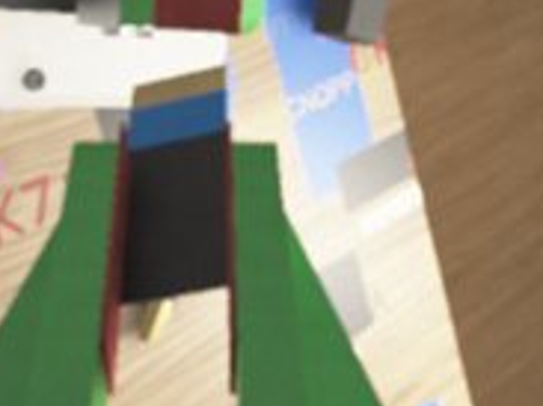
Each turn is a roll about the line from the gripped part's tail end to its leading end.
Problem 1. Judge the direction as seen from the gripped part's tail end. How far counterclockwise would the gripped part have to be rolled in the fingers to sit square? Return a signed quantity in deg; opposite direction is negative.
-19
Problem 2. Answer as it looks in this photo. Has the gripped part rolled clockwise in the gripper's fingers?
no
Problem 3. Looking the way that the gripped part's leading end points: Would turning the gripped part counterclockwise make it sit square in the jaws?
no
